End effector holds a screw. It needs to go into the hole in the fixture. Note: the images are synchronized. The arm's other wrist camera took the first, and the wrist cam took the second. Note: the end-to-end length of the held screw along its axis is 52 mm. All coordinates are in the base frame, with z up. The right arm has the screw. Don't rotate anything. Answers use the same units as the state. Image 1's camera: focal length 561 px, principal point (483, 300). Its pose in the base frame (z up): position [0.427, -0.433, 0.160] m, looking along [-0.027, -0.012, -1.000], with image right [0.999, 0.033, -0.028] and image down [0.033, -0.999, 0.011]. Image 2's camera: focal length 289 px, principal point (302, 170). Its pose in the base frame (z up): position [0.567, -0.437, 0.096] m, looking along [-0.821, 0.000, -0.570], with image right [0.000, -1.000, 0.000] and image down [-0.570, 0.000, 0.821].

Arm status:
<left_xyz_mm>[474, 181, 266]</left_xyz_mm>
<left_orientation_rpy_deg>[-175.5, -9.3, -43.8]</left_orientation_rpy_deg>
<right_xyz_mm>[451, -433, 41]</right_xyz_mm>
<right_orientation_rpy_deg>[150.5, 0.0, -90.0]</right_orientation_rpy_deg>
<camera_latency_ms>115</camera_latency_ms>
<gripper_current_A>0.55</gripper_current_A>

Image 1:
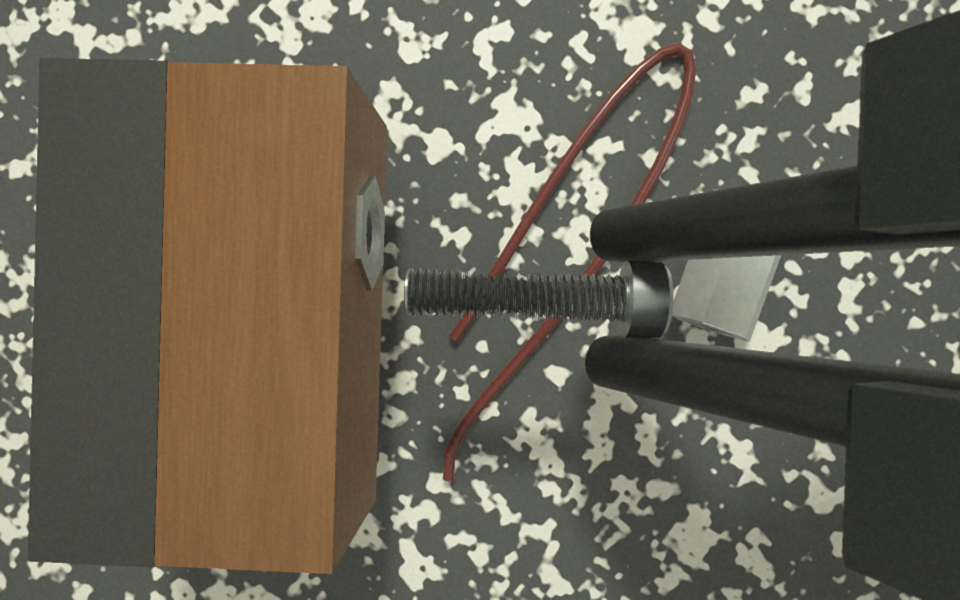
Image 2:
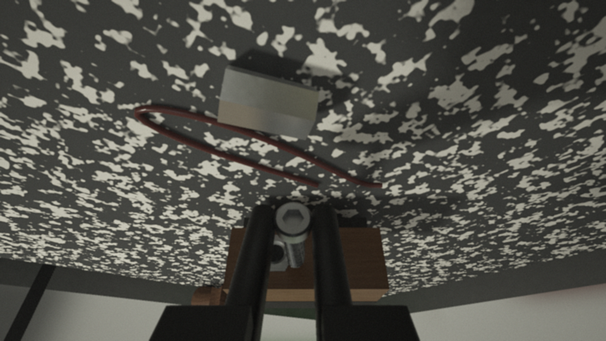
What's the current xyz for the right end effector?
[451, -433, 41]
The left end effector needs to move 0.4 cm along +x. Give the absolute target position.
[478, 181, 266]
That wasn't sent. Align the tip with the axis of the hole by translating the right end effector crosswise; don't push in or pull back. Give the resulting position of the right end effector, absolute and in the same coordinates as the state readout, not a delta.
[451, -420, 34]
